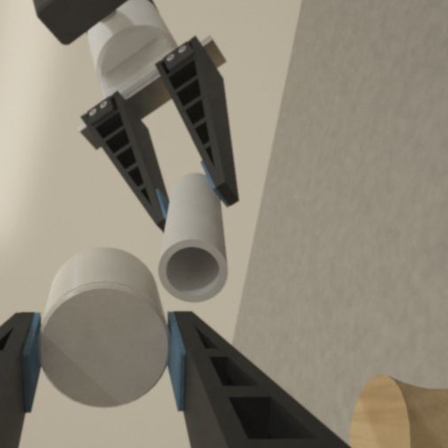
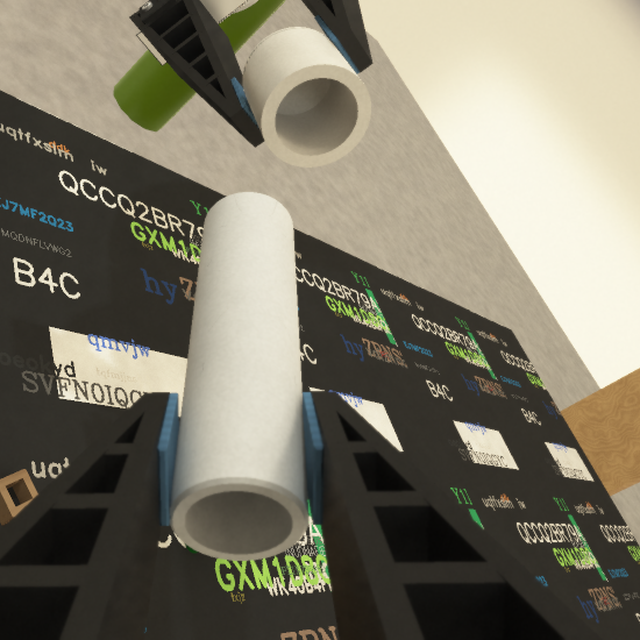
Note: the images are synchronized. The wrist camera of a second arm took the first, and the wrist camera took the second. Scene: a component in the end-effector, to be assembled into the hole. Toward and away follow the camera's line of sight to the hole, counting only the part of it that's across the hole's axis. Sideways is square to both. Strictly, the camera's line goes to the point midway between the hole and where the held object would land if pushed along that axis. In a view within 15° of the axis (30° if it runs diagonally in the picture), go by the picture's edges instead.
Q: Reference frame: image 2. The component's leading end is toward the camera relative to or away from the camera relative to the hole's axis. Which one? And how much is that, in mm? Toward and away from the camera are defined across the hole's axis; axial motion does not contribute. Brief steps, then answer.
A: Image 2: tip at (248, 229), hole at (316, 118)
Image 1: tip at (192, 271), hole at (104, 299)
Let g be the gap along the axis, d the offset away from image 2's camera, and s the offset to the right in image 2
s ≈ -29.4 mm
In image 2 it looks 16.0 mm out along the axis: 0.51 g + 0.85 d + 0.12 s = 16.0
In image 1 it looks 9.2 mm out along the axis: 0.38 g - 0.9 d - 0.21 s = 9.2
Solving: g = 25.8 mm, d = 7.5 mm
So: away, 7.5 mm
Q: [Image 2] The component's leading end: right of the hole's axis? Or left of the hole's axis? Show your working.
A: Tip at (248, 229), hole at (316, 118)
Gap along the axis ≈ 25.8 mm
Pushed straight in, it lands at (232, 179)
Its miss has a component of 102.3 px left
Scale that way ≈ 3.47 px/mm
Offset = 102.3 / 3.47 = 29.5 mm
So: left
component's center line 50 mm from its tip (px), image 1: (194, 220)
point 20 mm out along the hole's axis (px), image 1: (104, 276)
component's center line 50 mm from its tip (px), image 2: (243, 369)
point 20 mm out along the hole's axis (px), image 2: (336, 151)
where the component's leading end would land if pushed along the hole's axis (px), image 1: (206, 300)
